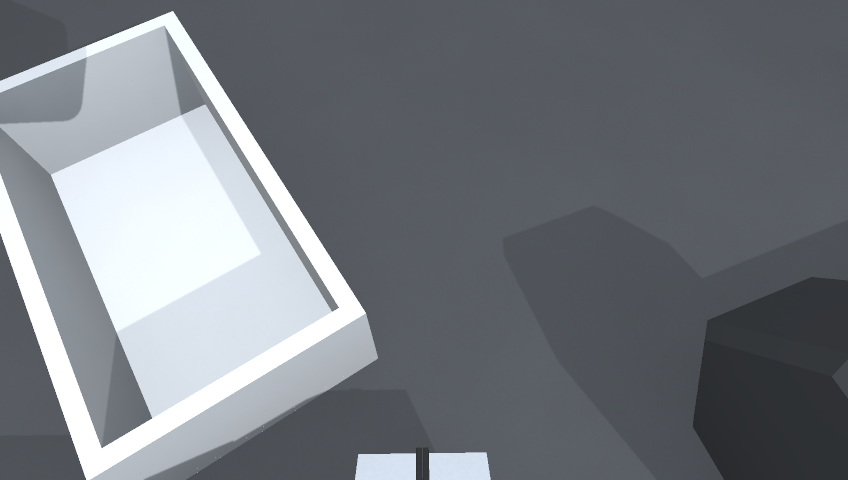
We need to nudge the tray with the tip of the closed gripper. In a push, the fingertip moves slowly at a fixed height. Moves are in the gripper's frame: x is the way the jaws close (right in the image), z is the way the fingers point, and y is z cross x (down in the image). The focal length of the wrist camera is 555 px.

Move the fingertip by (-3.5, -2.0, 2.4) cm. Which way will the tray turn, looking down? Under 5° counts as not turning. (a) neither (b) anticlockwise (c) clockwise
a

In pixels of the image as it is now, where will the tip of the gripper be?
(274, 335)

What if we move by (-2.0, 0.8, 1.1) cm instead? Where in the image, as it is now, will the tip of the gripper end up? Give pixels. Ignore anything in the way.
(338, 465)
